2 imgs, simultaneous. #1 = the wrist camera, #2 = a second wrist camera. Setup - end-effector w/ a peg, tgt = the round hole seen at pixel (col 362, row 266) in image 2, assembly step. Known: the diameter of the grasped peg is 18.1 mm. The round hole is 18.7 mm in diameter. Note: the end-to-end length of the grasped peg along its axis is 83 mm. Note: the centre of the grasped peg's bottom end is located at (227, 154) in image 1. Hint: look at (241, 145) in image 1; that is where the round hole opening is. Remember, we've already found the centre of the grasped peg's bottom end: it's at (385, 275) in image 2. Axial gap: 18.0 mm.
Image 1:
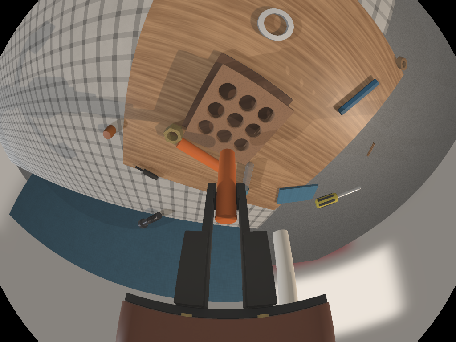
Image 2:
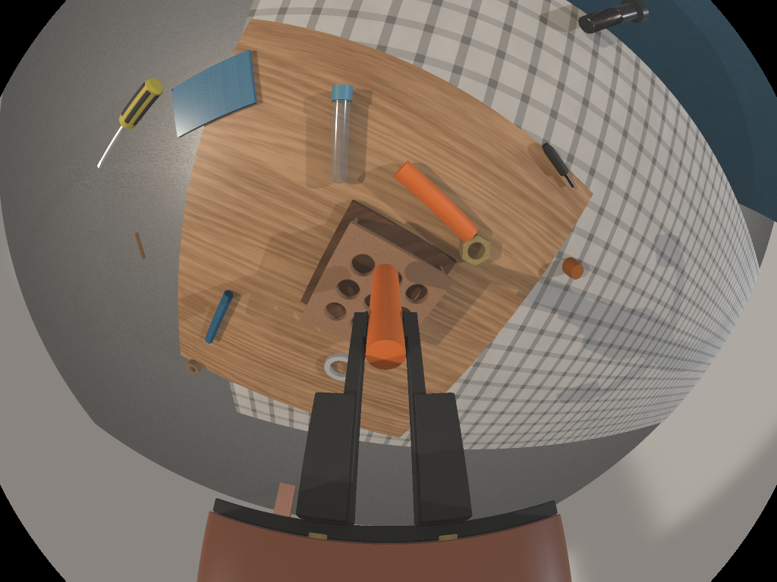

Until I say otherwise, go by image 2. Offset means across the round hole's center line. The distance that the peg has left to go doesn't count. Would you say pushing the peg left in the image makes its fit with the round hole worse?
No

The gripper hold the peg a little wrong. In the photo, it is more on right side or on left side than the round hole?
Right side

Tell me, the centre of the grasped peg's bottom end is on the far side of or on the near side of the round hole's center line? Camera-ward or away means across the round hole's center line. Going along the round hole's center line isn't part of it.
near side
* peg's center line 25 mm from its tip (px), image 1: (227, 169)
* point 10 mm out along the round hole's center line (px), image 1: (241, 150)
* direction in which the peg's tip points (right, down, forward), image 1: [0.01, -0.72, 0.70]
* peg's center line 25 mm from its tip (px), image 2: (385, 292)
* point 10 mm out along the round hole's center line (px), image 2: (361, 271)
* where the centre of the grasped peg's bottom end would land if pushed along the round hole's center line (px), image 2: (385, 265)
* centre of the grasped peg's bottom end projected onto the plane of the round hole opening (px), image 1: (227, 145)
